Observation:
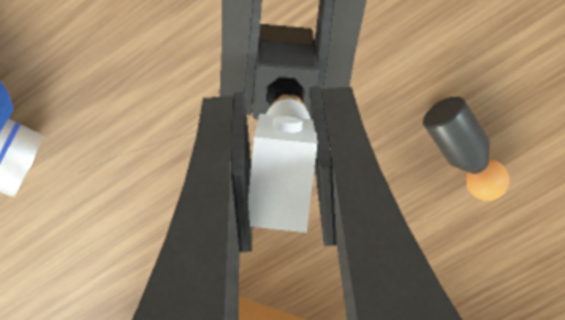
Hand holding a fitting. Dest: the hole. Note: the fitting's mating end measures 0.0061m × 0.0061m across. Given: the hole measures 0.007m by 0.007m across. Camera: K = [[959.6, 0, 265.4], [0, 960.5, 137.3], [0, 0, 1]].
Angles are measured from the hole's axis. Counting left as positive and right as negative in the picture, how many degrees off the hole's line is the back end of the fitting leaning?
2°

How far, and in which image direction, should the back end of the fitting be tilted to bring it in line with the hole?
2° to the right

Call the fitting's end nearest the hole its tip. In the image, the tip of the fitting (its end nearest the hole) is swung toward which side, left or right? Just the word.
right

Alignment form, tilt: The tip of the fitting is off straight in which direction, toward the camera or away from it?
The tip is off straight by 9° away from the camera.

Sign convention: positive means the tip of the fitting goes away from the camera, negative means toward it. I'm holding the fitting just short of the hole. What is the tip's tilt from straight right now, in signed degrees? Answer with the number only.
9
